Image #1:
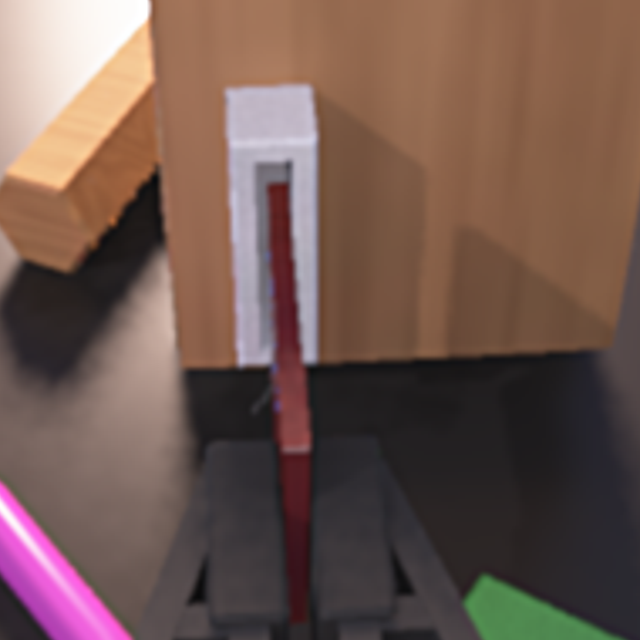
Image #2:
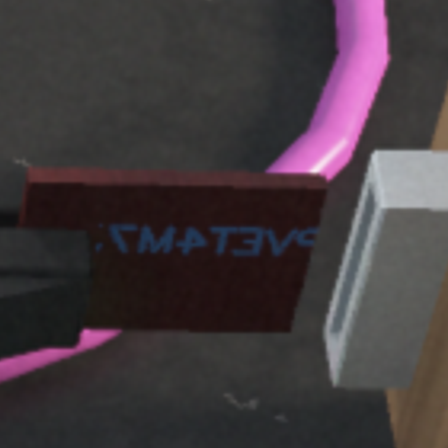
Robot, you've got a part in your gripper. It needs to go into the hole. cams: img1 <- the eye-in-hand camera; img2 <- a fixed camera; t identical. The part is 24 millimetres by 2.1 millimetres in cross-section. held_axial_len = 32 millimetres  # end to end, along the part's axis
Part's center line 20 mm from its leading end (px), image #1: (290, 433)
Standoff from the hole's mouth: 5 mm
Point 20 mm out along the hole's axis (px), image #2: (171, 267)
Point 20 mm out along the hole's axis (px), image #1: (285, 409)
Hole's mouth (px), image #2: (351, 271)
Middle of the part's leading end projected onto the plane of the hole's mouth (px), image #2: (356, 256)
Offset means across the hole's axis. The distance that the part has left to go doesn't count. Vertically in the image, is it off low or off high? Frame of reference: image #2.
High
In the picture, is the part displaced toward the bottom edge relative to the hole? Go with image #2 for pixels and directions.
No
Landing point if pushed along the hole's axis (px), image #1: (277, 240)
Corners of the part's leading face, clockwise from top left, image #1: (266, 181), (289, 180), (291, 362), (271, 363)
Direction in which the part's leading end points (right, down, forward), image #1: [0.00, -0.67, 0.74]
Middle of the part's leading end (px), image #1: (279, 277)
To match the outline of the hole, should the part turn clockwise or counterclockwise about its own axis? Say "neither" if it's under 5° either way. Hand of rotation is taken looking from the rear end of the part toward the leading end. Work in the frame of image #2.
neither
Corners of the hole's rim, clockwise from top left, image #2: (371, 180), (376, 205), (333, 358), (329, 333)
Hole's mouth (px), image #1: (275, 261)
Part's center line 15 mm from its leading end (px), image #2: (172, 252)
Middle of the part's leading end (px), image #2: (308, 255)
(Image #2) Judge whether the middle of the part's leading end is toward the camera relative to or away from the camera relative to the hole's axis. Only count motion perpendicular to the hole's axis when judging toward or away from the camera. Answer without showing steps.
Toward
